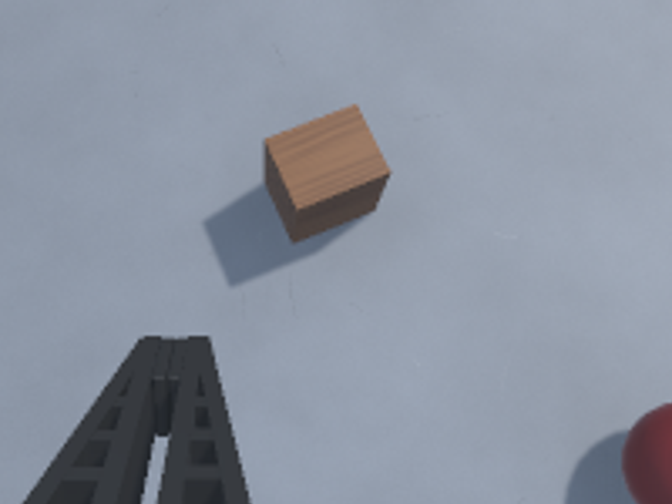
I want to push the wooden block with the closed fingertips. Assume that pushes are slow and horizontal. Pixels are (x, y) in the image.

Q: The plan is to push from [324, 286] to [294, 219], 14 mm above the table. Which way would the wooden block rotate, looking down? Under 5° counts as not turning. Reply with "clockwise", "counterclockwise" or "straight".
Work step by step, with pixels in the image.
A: In the image, it goes mostly up.
The center of mass is at [323, 177].
The push's line passes left of the center of mass.
Pushing up, left of the center of mass, turns it clockwise.
Answer: clockwise
